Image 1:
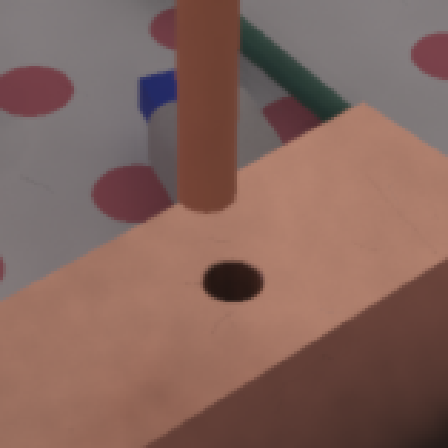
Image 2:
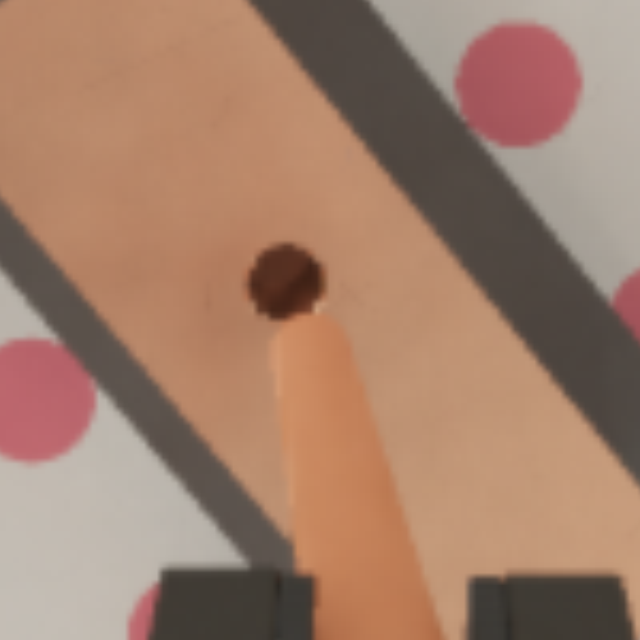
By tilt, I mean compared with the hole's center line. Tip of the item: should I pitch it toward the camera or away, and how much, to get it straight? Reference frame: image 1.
Away, 2°
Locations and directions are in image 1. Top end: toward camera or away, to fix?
toward
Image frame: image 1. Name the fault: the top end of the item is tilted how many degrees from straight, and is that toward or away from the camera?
2 degrees away from the camera
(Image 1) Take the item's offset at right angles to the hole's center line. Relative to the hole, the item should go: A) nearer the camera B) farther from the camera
B
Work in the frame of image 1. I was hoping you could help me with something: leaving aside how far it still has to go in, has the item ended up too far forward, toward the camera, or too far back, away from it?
forward
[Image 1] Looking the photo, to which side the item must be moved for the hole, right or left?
Right
